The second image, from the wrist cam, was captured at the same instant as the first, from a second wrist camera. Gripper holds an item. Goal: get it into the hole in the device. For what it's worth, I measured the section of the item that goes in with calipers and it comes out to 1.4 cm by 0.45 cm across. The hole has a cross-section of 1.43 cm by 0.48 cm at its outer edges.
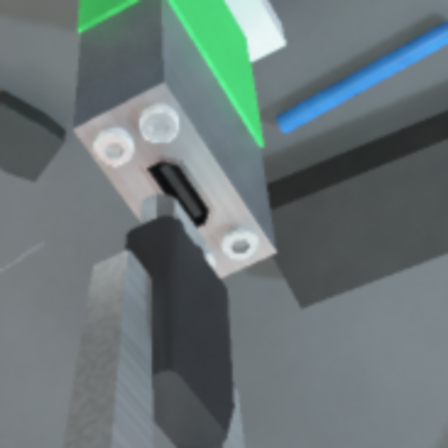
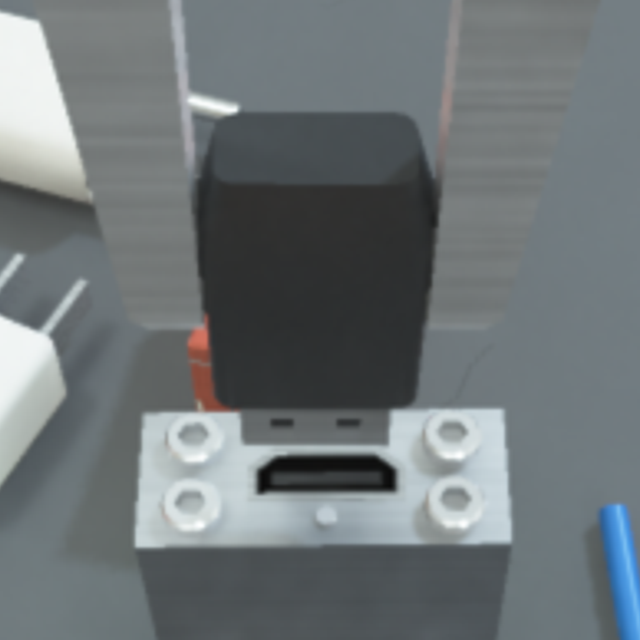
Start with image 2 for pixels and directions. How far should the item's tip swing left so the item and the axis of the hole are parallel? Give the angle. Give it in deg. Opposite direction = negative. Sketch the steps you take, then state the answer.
Tip at x=315, y=427
30 mm back along its center line: x=315, y=223
If it were straight, that would be at x=306, y=212
The difference has a component of 8.9 px right
At about 12.52 px/mm, that's 8.9 / 12.52 = 0.7 mm
Its tail end leans asin(0.7 / 30) = 1° that way, so its tip points left
Answer: -1
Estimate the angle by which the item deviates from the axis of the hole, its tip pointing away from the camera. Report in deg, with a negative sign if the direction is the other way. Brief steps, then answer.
Tip at x=315, y=427
30 mm back along its center line: x=315, y=223
If it were straight, that would be at x=306, y=212
The difference has a component of 11.1 px towards the camera
At about 9.47 px/mm, that's 11.1 / 9.47 = 1.2 mm
Its tail end leans asin(1.2 / 30) = 2° that way, so its tip points away from the camera
Answer: 2
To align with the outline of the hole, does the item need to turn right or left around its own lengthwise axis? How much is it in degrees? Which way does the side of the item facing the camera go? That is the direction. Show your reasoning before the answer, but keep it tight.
Across its tip, its midline runs from x=242, y=427 to x=388, y=427
Matched to the hole, that would run from x=242, y=427 to x=388, y=427
So it's rolled about 0°
Answer: 0 deg
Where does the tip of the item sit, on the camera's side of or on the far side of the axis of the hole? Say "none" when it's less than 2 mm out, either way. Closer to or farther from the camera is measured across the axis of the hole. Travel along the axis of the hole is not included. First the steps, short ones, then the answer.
Image 2: tip at x=315, y=427, hole at x=326, y=473
Image 1: tip at x=177, y=224, hole at x=181, y=194
Let g be the gap along the axis, d the offset away from image 2's camera, and s the offset to the right in image 2
s ≈ -0.9 mm
In image 2 it looks 4.5 mm out along the axis: 0.55 g + 0.84 d = 4.5
In image 1 it looks 4.6 mm out along the axis: 0.57 g - 0.4 d + 0.72 s = 4.6
Solving: g = 8.9 mm, d = -0.5 mm
Answer: none
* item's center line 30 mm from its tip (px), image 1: x=178, y=365
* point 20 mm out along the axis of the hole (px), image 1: x=185, y=272
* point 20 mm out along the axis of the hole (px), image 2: x=322, y=352
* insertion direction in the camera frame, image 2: [0.02, 0.50, 0.87]
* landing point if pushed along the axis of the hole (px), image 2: x=317, y=478
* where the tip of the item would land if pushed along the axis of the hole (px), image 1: x=176, y=191
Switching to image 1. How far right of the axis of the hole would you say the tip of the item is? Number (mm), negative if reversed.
-0.9
